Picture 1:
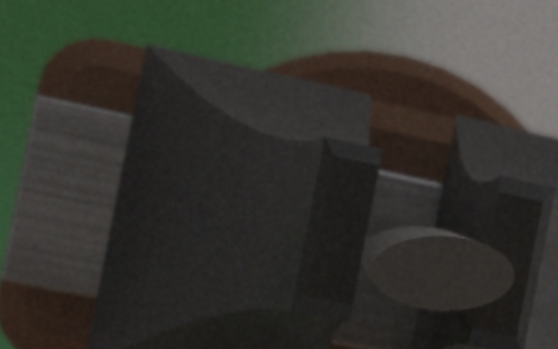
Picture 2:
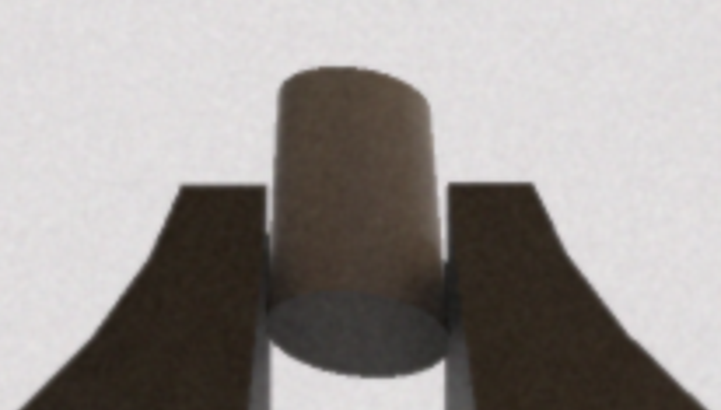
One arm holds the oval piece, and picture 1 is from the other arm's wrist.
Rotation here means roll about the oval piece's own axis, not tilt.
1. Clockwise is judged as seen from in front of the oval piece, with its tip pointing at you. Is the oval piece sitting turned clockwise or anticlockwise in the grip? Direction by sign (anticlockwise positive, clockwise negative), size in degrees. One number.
10
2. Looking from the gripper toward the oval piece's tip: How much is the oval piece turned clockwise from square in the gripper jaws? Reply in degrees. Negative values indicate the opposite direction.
10
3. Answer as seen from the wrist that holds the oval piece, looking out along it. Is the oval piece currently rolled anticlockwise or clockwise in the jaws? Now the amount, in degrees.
10 degrees clockwise
